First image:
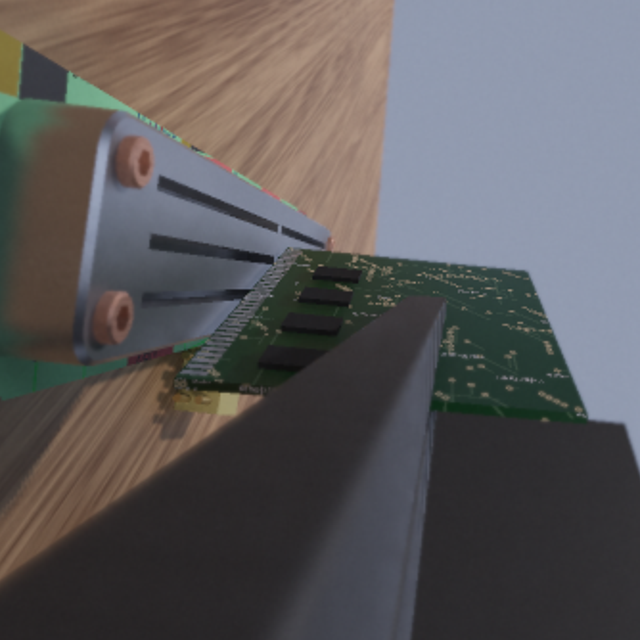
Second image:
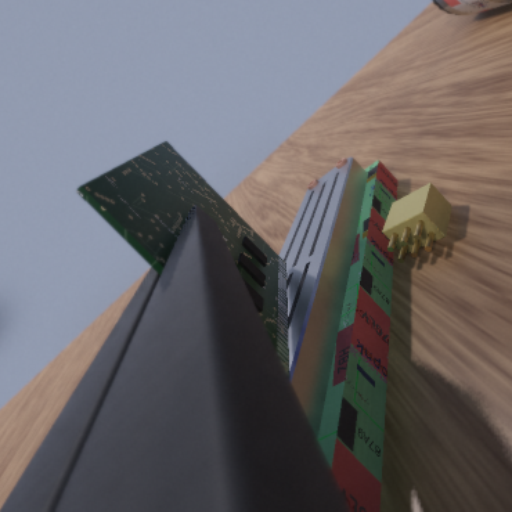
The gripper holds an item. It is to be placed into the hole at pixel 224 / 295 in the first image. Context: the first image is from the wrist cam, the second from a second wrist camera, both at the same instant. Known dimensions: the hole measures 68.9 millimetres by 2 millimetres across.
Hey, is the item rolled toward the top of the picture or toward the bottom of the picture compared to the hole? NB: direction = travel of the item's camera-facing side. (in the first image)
Down
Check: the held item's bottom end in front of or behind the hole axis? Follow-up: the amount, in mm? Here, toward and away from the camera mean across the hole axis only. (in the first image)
Behind, 6.8 mm
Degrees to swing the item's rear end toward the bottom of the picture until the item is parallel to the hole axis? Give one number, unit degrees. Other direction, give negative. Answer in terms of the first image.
1
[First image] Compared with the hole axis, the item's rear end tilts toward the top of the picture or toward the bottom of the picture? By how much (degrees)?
Up, 1°
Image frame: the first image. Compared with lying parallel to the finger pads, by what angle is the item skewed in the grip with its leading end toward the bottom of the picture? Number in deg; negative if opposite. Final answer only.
-4
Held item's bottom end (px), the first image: (245, 298)
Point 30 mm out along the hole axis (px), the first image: (394, 314)
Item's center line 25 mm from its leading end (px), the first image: (379, 311)
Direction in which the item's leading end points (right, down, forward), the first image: [-0.99, -0.10, -0.05]
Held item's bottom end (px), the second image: (286, 313)
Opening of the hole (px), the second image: (283, 337)
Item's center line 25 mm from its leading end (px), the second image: (220, 247)
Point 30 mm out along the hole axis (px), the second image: (202, 253)
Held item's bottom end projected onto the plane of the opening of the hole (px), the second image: (290, 318)
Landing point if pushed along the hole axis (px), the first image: (235, 297)
